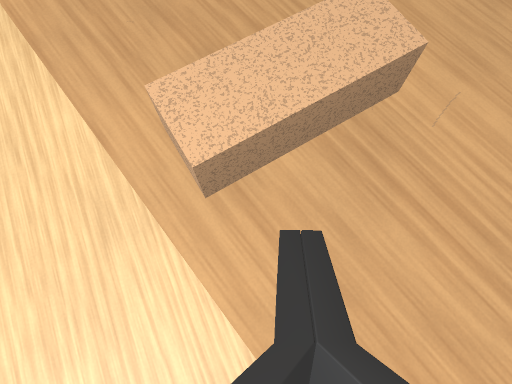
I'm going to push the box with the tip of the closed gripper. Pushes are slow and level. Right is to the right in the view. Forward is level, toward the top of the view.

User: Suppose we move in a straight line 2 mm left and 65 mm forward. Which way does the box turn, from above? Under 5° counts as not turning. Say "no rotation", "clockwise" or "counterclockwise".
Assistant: clockwise
